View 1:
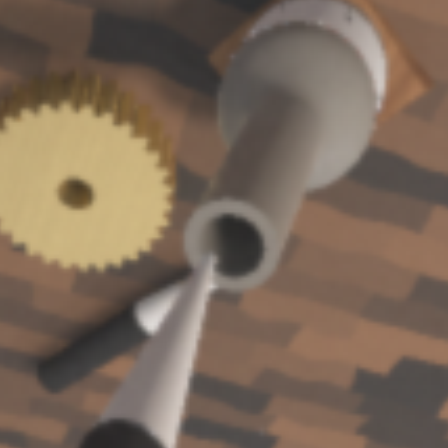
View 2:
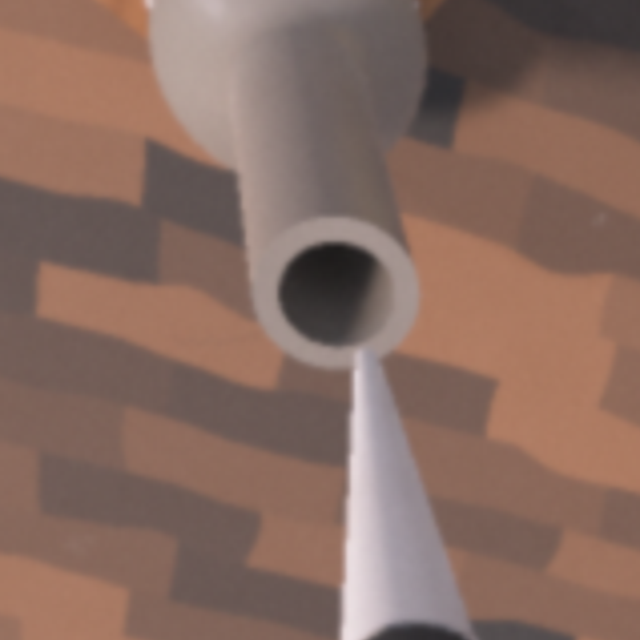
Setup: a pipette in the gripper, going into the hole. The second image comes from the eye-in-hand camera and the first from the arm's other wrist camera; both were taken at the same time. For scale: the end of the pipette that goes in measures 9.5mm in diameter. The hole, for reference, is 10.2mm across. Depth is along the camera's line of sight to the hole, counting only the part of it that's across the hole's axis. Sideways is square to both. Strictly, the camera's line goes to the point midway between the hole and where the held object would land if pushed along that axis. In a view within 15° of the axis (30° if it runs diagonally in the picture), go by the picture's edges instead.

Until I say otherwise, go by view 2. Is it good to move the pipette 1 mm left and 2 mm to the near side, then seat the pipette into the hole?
Yes. It's already straight, so go ahead.
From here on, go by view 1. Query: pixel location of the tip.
(209, 259)
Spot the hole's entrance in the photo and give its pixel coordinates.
(231, 246)
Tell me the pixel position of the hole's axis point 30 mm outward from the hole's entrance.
(178, 357)
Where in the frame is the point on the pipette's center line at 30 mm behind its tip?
(156, 385)
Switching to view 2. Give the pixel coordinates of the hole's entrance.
(337, 295)
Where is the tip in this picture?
(367, 357)
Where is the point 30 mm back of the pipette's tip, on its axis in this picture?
(397, 565)
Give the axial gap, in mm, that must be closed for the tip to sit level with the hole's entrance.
8 mm
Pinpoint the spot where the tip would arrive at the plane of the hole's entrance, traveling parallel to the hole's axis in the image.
(357, 312)
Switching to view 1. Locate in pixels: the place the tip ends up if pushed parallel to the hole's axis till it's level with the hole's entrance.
(221, 233)
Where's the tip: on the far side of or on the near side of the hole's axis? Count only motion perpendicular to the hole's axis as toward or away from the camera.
Near side
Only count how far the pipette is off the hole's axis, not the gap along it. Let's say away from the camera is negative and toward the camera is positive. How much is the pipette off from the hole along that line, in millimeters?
+1 mm
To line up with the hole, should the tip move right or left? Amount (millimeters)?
Right, 2 mm
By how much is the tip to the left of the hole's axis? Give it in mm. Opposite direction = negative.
2
